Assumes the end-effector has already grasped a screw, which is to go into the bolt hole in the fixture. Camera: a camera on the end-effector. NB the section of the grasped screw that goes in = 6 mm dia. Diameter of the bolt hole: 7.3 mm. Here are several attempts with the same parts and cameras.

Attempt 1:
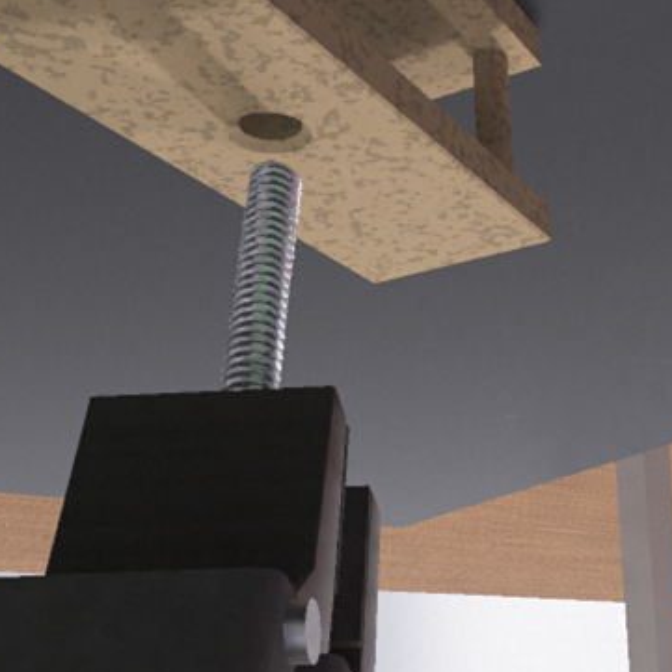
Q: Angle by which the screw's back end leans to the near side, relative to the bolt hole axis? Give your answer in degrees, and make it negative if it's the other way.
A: +17
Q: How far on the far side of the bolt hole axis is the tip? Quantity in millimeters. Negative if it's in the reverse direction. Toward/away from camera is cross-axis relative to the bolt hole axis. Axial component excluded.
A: +2
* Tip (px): (275, 178)
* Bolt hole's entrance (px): (270, 133)
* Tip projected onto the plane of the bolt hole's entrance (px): (275, 142)
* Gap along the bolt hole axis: 4 mm

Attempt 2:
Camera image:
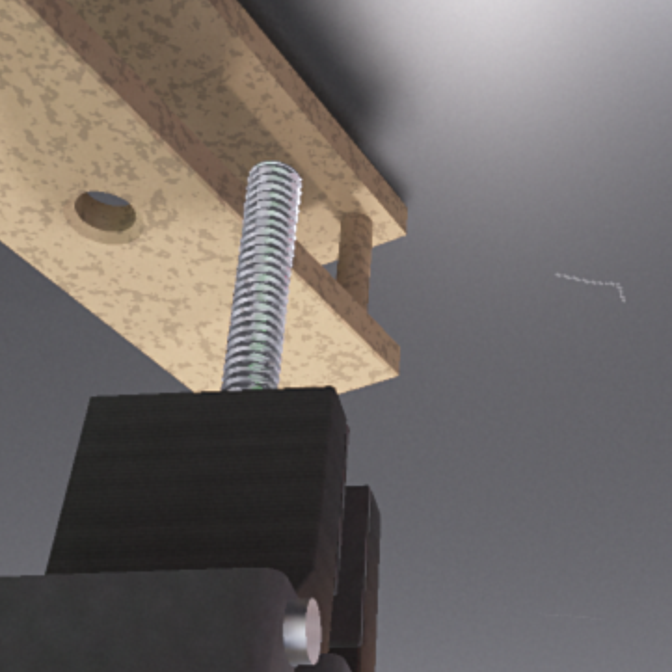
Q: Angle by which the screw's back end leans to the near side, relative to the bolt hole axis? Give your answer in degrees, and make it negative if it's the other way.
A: 0
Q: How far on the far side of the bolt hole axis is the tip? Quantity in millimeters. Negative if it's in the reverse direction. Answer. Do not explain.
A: -16
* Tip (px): (275, 177)
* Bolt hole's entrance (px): (104, 218)
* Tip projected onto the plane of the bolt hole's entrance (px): (277, 163)
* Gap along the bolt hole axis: 2 mm

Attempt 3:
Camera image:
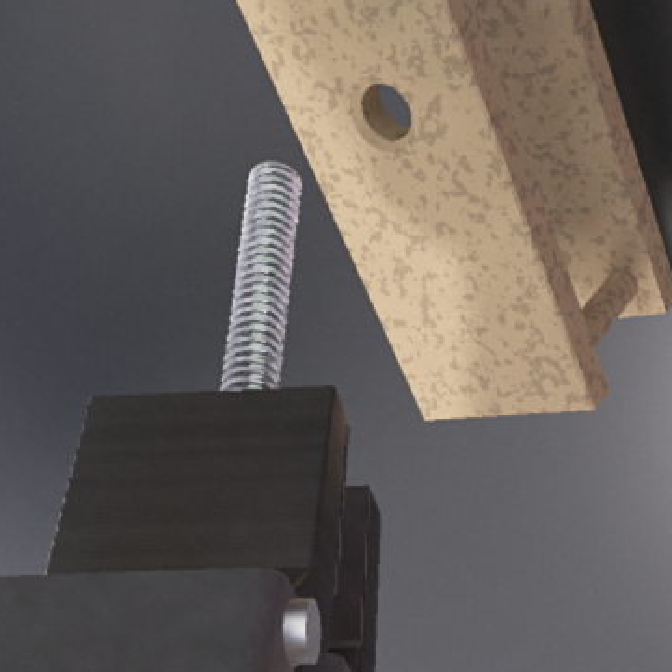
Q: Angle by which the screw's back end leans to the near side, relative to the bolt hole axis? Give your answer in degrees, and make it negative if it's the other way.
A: +8
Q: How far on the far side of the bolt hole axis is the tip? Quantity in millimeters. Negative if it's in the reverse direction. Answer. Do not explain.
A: +2
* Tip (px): (275, 178)
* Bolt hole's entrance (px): (381, 115)
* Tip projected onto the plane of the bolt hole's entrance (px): (365, 111)
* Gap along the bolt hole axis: 20 mm

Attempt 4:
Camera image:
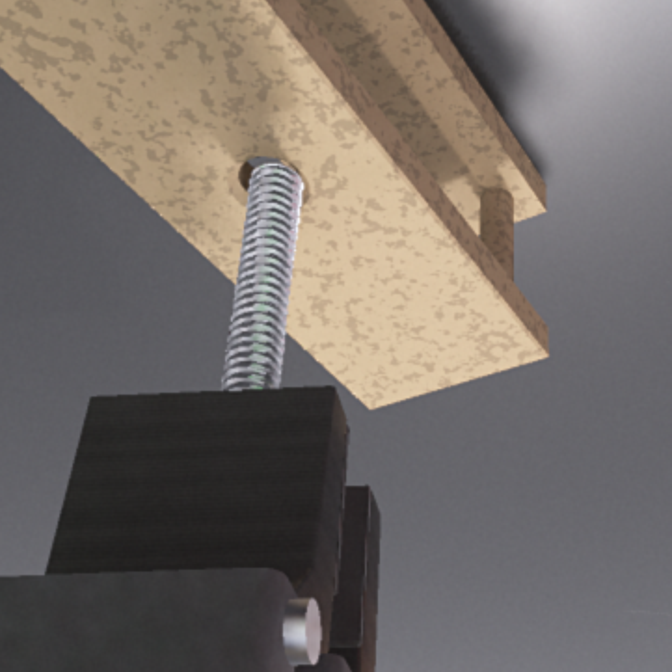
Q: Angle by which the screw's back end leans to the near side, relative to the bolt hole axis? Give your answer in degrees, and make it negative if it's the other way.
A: 0
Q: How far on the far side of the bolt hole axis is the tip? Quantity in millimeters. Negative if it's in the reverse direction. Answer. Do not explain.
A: -2
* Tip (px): (277, 179)
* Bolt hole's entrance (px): (269, 186)
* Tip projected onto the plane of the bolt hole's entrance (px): (277, 178)
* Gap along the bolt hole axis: 0 mm

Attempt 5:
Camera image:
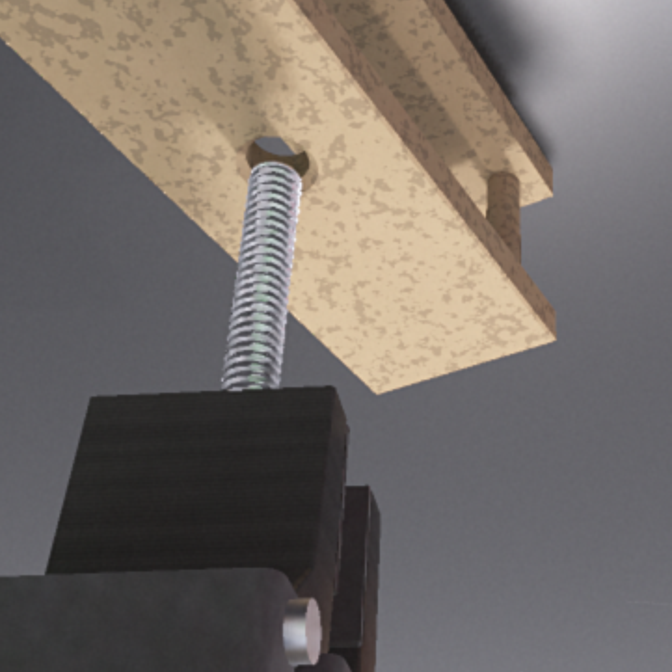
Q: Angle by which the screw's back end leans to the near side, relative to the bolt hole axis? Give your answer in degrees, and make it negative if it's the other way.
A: 0
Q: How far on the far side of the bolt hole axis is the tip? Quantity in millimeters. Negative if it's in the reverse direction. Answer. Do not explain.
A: 0
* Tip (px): (275, 178)
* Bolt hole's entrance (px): (277, 167)
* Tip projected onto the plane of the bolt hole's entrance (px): (277, 167)
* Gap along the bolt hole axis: 2 mm

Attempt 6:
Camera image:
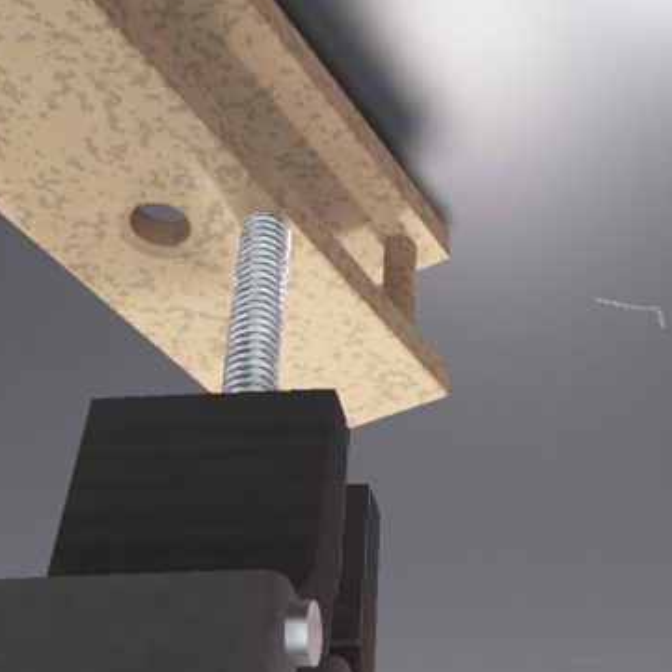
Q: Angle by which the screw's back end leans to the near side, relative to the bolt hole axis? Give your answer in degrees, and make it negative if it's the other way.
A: +8
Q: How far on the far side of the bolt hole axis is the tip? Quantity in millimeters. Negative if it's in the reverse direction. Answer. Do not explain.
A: -4
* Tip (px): (265, 229)
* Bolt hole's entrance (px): (159, 231)
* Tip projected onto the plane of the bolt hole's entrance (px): (265, 226)
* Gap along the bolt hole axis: 1 mm

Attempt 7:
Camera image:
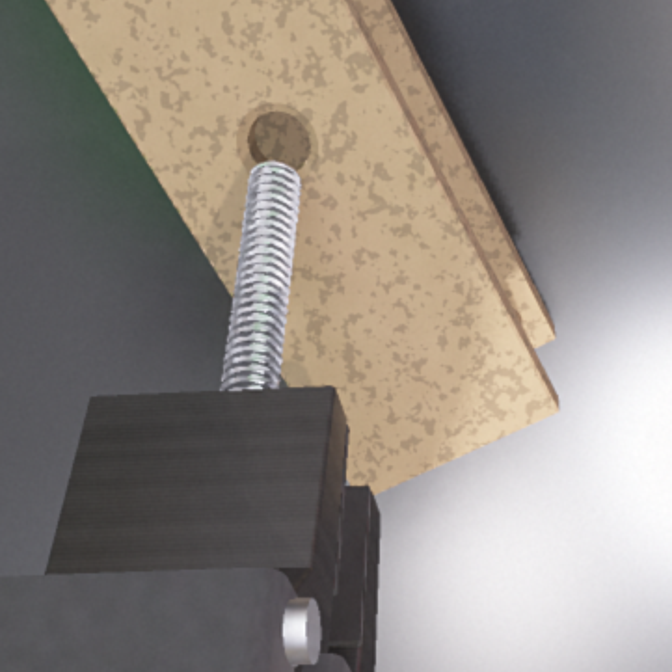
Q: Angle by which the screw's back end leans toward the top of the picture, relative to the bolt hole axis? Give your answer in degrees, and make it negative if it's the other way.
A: -33
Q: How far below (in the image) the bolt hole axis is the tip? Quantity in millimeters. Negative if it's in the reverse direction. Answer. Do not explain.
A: +3
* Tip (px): (275, 178)
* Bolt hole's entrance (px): (277, 145)
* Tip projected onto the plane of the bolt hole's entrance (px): (279, 172)
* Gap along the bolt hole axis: 3 mm
